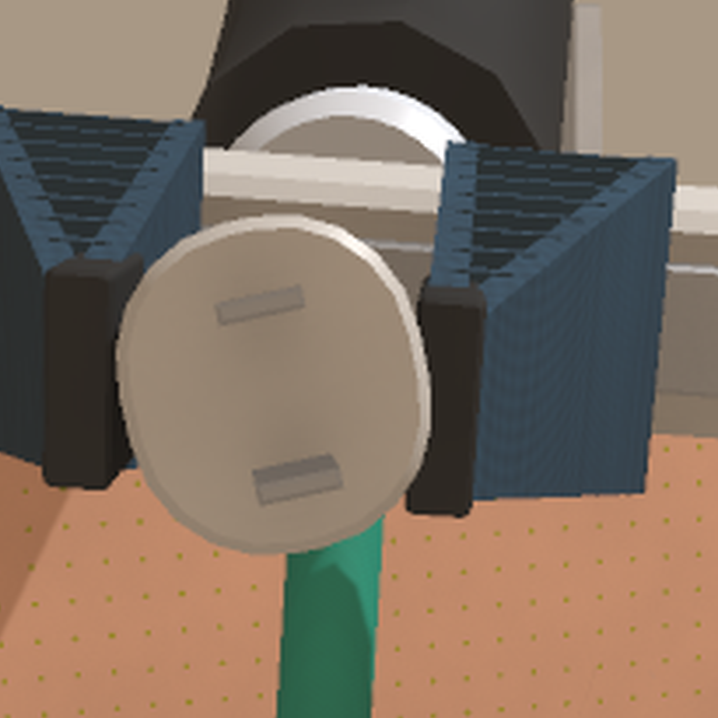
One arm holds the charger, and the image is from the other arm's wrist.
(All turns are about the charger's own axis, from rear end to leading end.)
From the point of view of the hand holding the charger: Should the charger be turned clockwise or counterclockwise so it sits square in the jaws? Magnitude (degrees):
16° counterclockwise
